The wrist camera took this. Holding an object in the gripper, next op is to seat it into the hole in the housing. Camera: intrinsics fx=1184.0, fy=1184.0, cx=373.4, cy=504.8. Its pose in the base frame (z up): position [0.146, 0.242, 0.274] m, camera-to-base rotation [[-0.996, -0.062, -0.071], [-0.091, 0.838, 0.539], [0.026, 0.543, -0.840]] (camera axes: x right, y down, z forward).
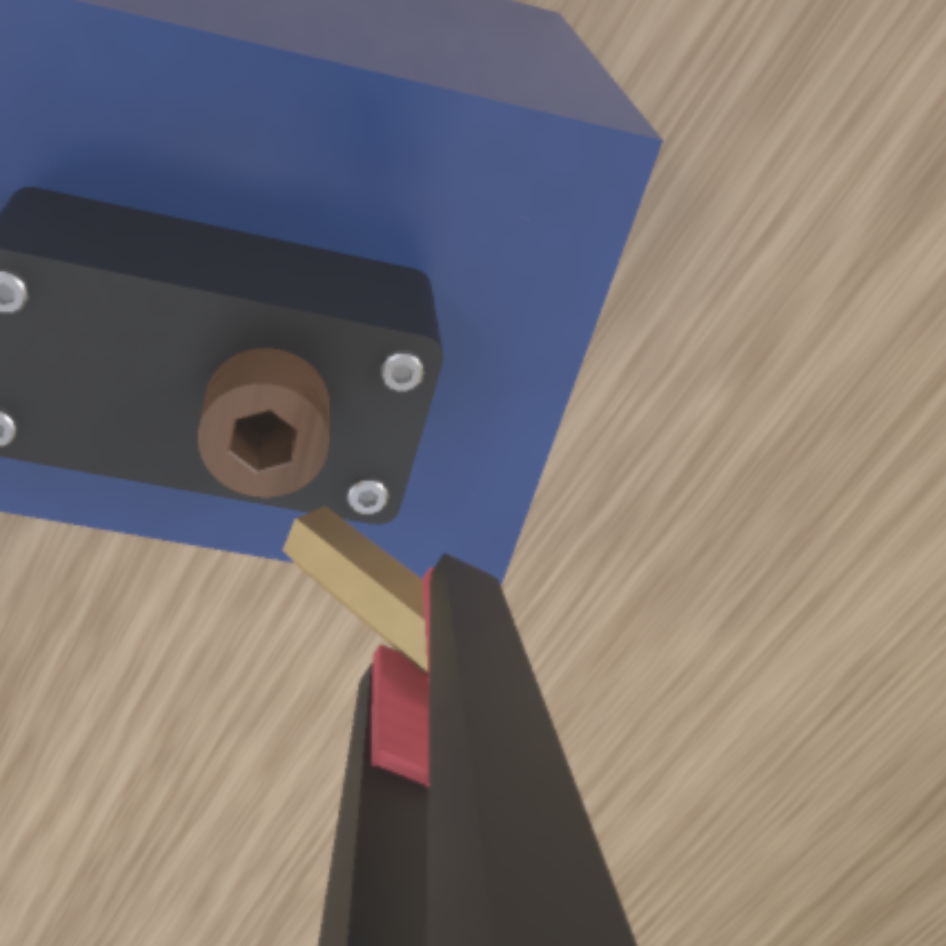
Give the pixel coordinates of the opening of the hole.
(263, 442)
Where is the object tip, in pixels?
(310, 535)
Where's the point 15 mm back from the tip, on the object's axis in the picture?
(379, 590)
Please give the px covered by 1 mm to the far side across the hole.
6.4
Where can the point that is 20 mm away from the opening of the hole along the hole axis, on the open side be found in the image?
(254, 524)
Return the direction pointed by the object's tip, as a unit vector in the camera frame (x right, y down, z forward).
[-0.58, -0.42, 0.70]
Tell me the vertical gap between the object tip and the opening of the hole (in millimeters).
14.8
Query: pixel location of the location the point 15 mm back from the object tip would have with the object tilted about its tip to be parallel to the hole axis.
(307, 608)
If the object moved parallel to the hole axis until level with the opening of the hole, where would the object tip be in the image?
(312, 475)
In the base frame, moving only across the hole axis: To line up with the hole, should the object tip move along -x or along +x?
+x
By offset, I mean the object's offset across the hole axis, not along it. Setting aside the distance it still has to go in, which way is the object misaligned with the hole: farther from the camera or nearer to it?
Farther
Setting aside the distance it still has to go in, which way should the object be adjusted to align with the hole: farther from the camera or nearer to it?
Nearer
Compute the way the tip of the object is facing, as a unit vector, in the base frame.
[0.56, 0.08, -0.83]
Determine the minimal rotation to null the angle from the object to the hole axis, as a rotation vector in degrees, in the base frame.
[-5, 34, 0]
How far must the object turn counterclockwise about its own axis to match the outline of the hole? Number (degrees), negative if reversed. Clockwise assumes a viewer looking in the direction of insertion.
15
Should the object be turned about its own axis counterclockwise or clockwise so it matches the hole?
counterclockwise
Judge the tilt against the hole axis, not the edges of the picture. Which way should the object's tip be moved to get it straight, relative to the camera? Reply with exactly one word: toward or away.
toward
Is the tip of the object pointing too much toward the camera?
No
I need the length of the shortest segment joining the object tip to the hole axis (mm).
8.4
